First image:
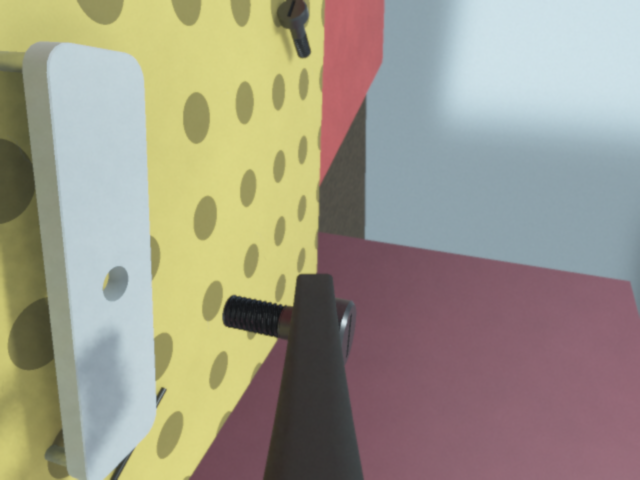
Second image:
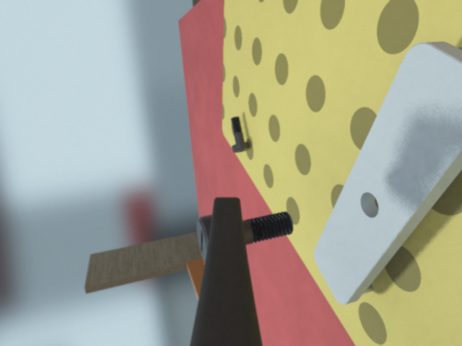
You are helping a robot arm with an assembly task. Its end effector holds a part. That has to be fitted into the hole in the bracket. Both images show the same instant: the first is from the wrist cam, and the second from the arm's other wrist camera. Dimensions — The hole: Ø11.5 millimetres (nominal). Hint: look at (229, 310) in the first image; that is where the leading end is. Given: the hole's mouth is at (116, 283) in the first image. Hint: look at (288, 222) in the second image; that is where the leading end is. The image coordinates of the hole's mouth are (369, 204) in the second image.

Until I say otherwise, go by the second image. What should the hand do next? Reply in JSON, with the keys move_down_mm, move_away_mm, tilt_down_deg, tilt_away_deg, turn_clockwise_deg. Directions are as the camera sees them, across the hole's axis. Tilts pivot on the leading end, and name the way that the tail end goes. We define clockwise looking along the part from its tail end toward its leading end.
{"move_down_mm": 0.0, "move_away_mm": 0.7, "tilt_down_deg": 0, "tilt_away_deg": 0, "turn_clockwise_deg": 0}
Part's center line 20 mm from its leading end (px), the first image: (293, 323)
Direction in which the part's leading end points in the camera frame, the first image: [-0.95, -0.15, 0.26]
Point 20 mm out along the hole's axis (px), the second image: (330, 213)
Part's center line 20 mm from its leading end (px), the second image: (242, 233)
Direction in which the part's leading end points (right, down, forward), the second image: [0.95, -0.16, 0.27]
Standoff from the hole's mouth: 40 mm
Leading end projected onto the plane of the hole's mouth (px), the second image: (370, 204)
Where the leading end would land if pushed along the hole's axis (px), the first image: (115, 285)
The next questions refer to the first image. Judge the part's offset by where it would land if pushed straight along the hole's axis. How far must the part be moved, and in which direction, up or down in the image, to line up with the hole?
1 mm up
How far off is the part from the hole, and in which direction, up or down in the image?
1 mm down
